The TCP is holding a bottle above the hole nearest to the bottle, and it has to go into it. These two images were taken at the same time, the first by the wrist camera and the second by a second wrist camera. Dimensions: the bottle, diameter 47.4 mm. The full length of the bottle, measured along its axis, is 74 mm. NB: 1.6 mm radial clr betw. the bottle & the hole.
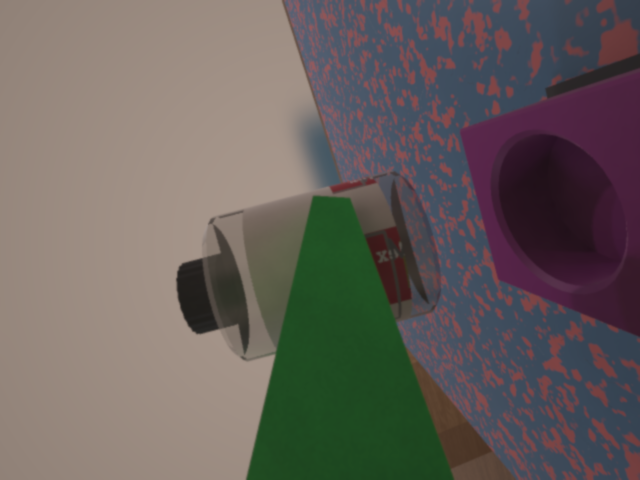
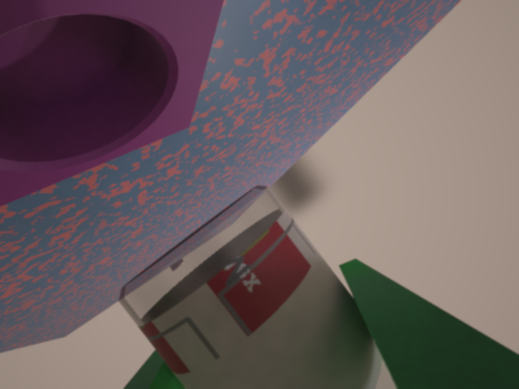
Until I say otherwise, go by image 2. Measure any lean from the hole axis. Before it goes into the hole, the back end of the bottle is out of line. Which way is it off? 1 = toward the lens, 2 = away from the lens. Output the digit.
2
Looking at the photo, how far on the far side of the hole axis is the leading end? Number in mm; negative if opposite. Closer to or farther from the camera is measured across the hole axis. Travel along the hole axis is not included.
6.6
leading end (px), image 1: (412, 240)
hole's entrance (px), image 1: (544, 213)
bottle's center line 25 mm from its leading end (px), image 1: (338, 259)
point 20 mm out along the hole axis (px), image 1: (488, 234)
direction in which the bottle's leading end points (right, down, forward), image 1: [0.97, -0.25, 0.02]
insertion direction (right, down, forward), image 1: [0.94, -0.34, 0.07]
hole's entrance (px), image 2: (86, 108)
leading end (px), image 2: (194, 233)
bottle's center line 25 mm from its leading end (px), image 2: (250, 305)
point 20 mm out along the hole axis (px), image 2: (128, 169)
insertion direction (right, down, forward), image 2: [-0.59, -0.80, 0.09]
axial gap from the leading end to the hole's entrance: 42.2 mm
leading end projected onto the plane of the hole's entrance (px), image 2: (111, 112)
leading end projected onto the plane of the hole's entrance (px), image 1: (527, 197)
